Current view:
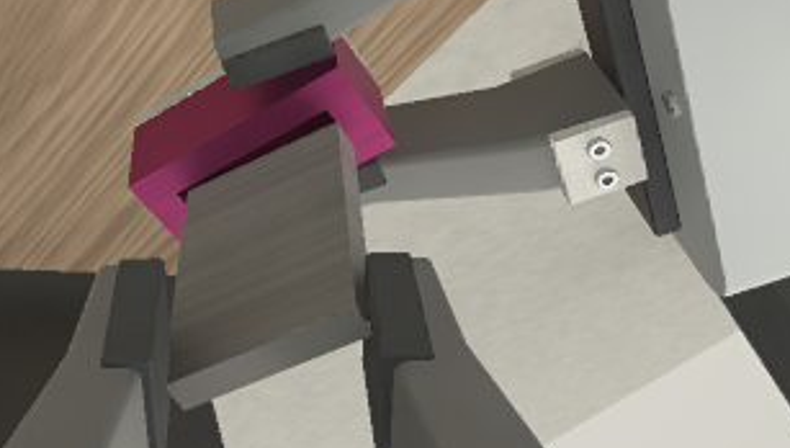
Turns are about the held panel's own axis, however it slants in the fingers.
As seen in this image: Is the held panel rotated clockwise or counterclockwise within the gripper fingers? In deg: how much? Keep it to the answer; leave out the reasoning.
counterclockwise, 29°

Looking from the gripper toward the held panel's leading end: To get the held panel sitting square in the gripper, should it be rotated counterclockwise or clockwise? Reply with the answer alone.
clockwise
